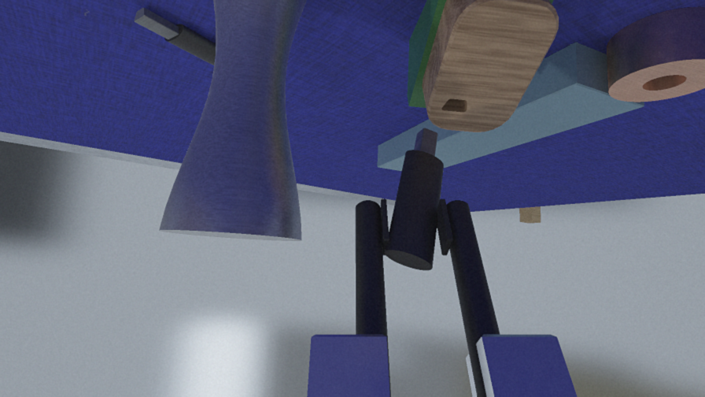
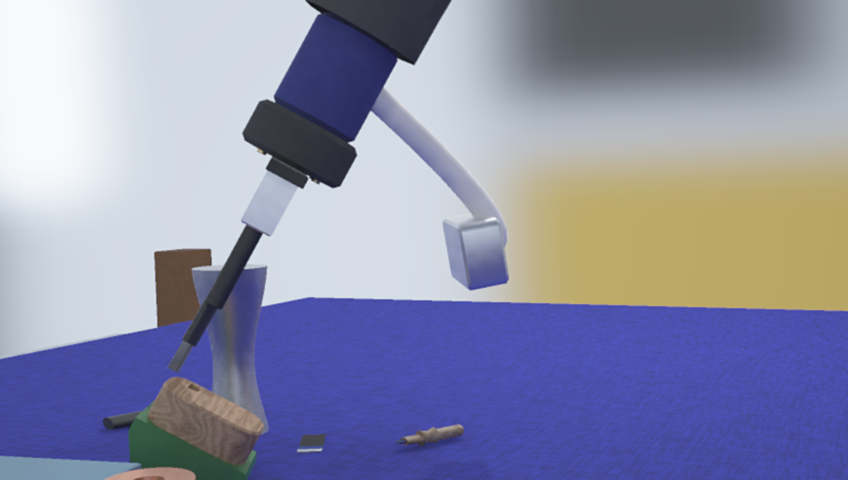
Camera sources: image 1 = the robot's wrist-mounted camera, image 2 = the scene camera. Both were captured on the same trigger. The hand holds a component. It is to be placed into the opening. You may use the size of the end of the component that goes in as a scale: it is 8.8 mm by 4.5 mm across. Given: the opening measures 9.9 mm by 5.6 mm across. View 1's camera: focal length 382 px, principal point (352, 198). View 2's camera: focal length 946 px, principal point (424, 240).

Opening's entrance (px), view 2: (194, 388)
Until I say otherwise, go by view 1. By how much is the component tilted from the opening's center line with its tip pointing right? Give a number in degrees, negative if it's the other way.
11.8
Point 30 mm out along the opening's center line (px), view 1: (471, 161)
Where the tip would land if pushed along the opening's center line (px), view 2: (172, 372)
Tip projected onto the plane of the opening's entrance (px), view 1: (428, 132)
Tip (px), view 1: (428, 133)
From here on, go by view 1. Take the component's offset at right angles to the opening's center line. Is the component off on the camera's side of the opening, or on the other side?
the other side
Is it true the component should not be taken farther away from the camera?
Yes
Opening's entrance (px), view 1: (455, 105)
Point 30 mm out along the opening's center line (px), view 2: (222, 335)
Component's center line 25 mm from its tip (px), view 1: (421, 177)
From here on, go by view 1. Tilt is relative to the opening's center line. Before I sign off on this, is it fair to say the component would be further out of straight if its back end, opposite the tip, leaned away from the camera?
No
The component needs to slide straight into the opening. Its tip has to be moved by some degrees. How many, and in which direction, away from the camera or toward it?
6.2 degrees, toward the camera.
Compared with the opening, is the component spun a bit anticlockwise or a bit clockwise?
clockwise
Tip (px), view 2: (173, 370)
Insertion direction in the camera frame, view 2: [-0.48, 0.88, 0.02]
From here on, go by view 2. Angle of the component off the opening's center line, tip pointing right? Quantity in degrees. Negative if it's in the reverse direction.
-1.3
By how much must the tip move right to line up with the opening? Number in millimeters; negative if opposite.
13.5
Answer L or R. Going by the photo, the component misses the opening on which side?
L
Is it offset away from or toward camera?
Away
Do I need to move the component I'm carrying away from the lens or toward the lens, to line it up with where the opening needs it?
I need to move it toward the lens.
